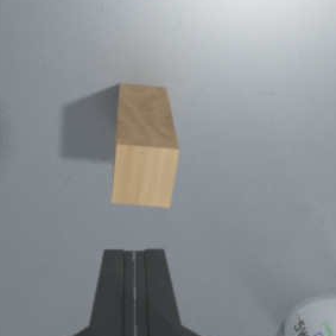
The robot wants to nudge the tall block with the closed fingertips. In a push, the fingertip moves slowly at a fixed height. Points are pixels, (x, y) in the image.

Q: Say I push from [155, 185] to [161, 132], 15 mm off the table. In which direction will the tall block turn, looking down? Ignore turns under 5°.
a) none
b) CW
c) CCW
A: c

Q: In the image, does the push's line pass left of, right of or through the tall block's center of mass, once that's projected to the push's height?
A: Right of it

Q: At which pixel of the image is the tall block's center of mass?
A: [142, 138]

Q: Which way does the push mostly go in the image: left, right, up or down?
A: up
